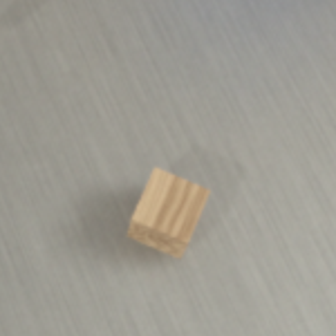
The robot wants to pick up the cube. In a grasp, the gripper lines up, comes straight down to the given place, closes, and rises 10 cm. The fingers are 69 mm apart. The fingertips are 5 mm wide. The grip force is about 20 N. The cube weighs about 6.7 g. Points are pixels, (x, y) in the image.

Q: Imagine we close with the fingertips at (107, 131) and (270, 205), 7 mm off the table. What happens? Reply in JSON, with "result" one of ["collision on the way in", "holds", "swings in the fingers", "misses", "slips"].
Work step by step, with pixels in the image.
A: Way in: clear.
Between the pads: nothing. They close 8 mm to the side of it.
Answer: {"result": "misses"}
